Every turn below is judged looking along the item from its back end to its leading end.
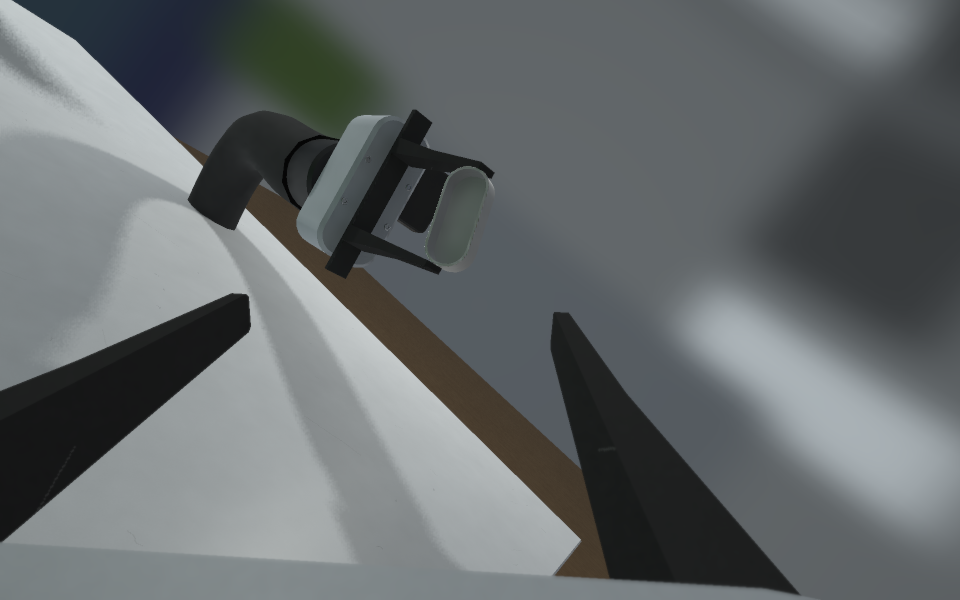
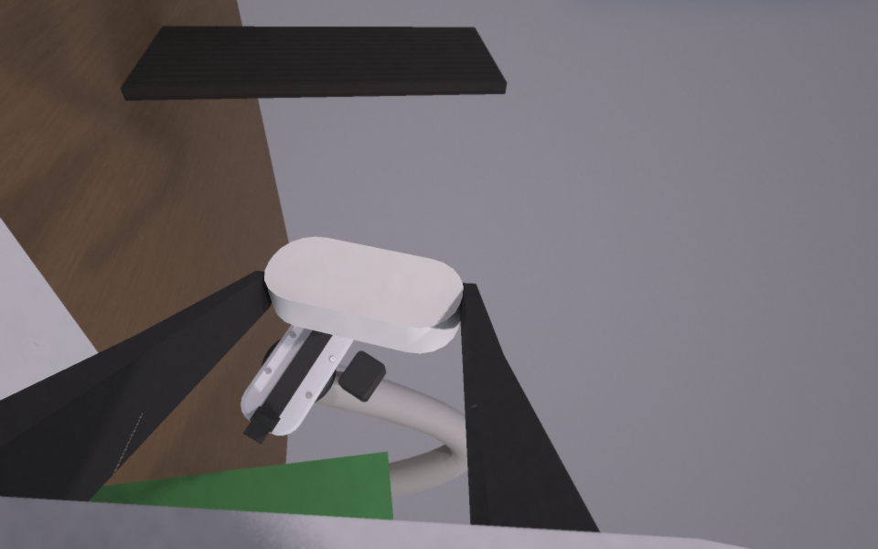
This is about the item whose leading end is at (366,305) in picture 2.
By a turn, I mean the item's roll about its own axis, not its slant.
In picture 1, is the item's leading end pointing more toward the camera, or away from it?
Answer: Toward

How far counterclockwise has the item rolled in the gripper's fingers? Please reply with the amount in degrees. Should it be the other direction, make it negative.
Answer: -12.1
